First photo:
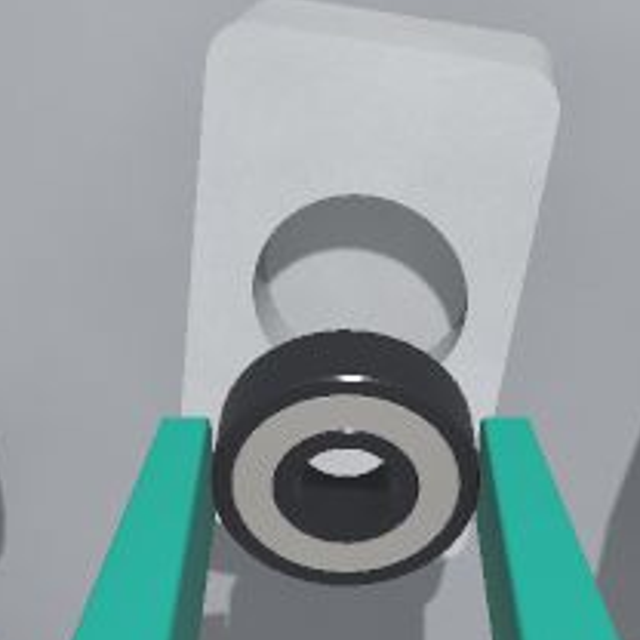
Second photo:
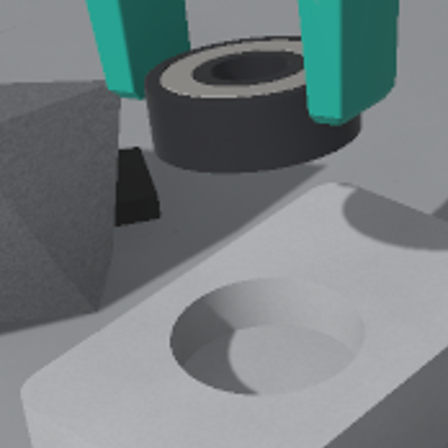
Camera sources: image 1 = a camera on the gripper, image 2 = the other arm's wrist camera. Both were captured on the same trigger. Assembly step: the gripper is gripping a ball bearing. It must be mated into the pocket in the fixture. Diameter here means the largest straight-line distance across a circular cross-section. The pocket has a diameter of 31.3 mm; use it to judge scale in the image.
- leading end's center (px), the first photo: (345, 438)
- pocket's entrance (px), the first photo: (359, 298)
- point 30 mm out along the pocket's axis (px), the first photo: (327, 395)
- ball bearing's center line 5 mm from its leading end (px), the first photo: (345, 463)
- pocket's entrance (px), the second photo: (267, 333)
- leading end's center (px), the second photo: (257, 134)
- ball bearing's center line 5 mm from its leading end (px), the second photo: (253, 100)
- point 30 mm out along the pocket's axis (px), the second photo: (255, 167)
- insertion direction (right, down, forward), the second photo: [0.06, 0.71, 0.70]
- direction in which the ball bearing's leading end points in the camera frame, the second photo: [0.11, 0.82, 0.56]
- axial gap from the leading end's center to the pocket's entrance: 32.5 mm
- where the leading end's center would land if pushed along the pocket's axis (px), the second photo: (269, 314)
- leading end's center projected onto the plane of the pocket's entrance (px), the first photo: (376, 327)
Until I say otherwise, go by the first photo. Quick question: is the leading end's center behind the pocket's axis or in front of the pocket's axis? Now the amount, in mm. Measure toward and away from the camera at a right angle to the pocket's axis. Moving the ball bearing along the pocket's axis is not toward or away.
3.6 mm behind
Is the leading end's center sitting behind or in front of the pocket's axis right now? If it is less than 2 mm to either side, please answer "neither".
behind
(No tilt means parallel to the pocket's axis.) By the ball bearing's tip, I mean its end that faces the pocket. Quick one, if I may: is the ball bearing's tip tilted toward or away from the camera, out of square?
Toward
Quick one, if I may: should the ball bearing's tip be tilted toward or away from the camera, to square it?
Away
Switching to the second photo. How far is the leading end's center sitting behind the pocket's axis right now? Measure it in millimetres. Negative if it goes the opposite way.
5.0
